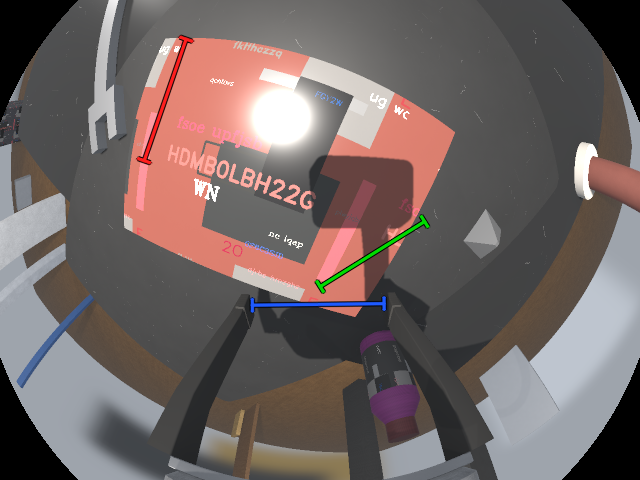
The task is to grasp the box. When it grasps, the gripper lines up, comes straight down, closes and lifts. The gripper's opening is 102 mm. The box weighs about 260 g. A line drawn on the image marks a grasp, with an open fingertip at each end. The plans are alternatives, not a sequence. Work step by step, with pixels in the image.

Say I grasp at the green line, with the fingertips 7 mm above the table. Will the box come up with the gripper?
Open fingertips: (320, 286) and (424, 221)
Way in: a finger hits the box at (320, 307).
Answer: No.

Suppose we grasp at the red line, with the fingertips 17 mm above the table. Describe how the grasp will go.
Open fingertips: (144, 160) and (186, 39)
Way in: a finger hits the box at (137, 174).
Answer: A finger hits the box on the way in.
